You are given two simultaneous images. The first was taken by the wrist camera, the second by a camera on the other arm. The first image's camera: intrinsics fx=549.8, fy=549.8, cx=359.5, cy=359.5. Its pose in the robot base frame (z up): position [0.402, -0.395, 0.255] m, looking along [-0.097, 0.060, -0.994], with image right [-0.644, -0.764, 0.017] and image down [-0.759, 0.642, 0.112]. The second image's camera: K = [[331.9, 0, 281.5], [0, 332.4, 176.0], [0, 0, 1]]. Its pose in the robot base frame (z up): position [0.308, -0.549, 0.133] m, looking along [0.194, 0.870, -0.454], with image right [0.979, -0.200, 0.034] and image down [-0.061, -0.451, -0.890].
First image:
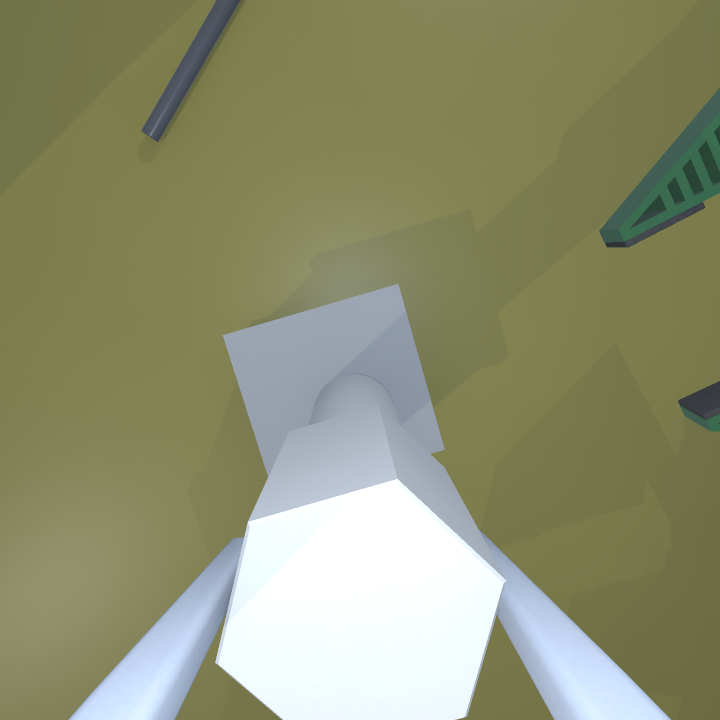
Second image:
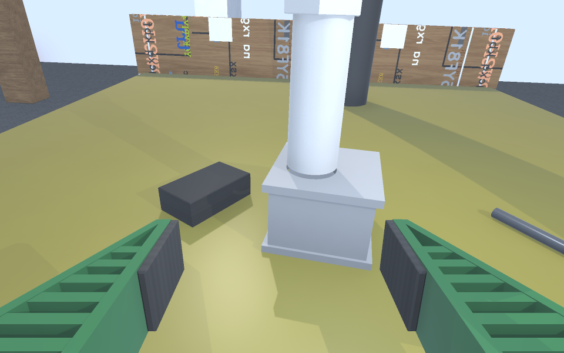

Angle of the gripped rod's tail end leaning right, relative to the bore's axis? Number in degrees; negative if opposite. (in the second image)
0
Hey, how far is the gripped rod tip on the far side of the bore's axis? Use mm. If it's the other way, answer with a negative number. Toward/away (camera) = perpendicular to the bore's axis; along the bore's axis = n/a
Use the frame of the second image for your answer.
0.0
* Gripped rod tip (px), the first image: [354, 414]
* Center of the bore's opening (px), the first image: [354, 413]
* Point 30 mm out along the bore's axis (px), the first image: [354, 431]
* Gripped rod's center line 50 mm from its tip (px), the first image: [355, 451]
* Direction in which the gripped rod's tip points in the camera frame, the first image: [-0.02, -0.12, 0.99]
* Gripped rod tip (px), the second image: [311, 163]
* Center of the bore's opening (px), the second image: [311, 167]
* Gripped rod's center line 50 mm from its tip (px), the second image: [318, 82]
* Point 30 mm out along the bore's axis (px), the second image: [315, 121]
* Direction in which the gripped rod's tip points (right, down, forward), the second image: [-0.03, 0.89, 0.45]
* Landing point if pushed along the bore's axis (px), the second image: [311, 167]
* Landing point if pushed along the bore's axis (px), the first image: [354, 413]
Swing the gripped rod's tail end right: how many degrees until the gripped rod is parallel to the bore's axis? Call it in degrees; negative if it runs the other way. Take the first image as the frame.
0
